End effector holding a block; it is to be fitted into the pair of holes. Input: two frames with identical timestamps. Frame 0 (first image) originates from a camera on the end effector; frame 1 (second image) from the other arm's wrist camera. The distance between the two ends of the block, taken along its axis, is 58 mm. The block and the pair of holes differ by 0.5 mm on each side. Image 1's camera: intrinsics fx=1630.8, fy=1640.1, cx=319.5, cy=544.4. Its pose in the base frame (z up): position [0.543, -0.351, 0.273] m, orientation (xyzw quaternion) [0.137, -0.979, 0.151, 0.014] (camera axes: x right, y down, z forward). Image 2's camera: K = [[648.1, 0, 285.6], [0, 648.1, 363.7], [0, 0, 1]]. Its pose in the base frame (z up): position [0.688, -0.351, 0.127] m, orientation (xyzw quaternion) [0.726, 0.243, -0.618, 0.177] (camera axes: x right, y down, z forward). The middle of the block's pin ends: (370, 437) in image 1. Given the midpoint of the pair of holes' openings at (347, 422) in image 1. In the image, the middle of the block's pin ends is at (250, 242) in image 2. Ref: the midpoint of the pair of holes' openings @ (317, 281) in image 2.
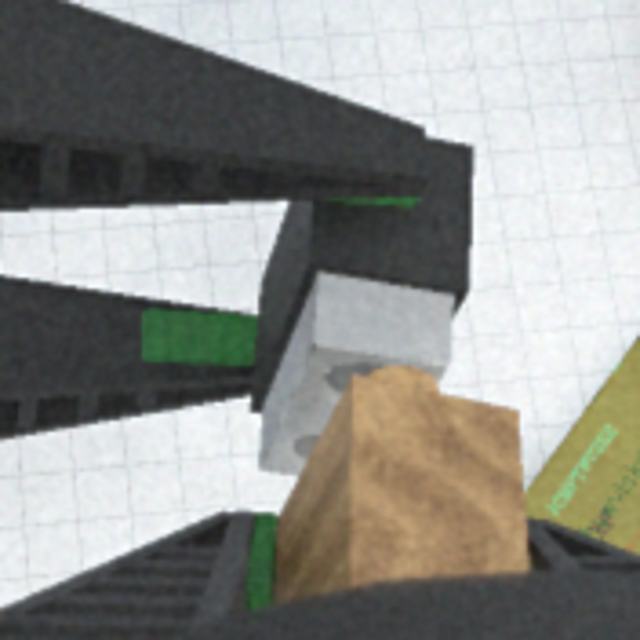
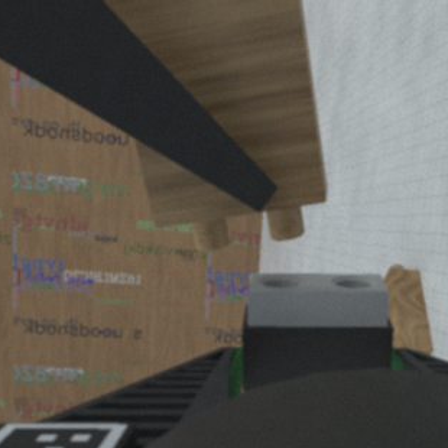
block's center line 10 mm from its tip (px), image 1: (370, 515)
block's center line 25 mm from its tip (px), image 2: (230, 134)
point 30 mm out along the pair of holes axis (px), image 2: (320, 155)
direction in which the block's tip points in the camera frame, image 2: [0.16, 0.91, 0.39]
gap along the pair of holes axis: 9.9 mm
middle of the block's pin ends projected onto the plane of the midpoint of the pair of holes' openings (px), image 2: (251, 282)
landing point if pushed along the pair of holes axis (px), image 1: (374, 356)
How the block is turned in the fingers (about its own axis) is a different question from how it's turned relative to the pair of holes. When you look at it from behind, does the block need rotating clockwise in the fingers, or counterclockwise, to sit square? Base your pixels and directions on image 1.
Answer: counterclockwise
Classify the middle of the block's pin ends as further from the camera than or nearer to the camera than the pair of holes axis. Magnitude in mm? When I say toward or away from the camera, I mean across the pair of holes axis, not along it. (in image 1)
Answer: 16.1 mm nearer
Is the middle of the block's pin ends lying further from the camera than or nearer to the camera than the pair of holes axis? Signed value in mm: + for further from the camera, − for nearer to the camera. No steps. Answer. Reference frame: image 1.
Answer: -16.1
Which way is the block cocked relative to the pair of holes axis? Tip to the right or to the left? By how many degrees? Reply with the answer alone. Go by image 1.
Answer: 2° left
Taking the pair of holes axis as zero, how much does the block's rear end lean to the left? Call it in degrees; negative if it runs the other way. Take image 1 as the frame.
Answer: -2
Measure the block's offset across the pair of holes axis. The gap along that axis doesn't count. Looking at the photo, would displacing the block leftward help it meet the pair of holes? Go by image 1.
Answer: Yes
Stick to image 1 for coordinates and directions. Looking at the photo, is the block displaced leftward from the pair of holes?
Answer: No
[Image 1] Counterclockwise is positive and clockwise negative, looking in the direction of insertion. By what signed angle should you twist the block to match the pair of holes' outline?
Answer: +4°
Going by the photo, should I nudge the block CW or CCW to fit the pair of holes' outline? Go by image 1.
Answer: Nudge it 4° CCW.
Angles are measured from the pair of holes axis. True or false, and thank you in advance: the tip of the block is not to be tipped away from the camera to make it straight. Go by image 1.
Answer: True
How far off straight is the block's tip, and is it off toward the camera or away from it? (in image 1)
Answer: 9°, away from the camera
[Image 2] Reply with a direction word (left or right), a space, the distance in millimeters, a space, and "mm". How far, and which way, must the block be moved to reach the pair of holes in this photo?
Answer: right 16.3 mm
